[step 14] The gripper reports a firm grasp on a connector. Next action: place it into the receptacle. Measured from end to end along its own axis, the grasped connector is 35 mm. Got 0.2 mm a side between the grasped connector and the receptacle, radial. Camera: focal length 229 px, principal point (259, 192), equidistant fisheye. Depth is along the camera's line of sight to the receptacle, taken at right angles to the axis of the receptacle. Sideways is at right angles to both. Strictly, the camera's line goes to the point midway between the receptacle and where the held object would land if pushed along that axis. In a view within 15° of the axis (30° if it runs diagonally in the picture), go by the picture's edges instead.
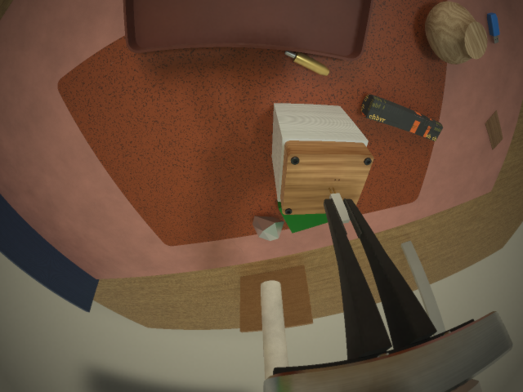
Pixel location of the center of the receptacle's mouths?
(337, 180)

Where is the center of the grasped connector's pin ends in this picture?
(331, 187)

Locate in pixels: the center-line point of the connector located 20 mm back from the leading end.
(339, 206)

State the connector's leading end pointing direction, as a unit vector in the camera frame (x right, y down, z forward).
[-0.13, -0.75, 0.65]

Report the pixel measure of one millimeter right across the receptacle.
1.2

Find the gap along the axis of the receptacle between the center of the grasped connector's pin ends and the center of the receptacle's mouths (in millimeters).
2

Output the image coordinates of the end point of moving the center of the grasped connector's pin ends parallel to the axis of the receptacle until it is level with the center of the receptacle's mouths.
(330, 186)

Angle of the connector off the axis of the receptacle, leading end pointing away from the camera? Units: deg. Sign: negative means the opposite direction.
-7.5

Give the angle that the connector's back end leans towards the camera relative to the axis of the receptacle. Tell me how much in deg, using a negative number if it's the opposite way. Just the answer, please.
-7.5

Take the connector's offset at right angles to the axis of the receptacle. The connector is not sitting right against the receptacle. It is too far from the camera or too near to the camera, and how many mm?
Too far from the camera, by 4 mm.

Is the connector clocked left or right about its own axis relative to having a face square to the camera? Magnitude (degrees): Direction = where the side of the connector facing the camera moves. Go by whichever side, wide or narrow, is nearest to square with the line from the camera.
Hard to tell from this view: somewhere between 23.0° right and 79.0° right. A closer look or another angle would help.

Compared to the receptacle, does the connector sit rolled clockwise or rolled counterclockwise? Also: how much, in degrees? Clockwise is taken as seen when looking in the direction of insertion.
Unclear from this view: somewhere between 14.0° clockwise and 41.0° counterclockwise. A closer look or another angle would help.

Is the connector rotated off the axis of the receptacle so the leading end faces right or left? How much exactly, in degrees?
1.9° left

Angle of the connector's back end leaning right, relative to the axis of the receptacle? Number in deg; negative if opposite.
+1.9

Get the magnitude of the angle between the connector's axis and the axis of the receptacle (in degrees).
7.7
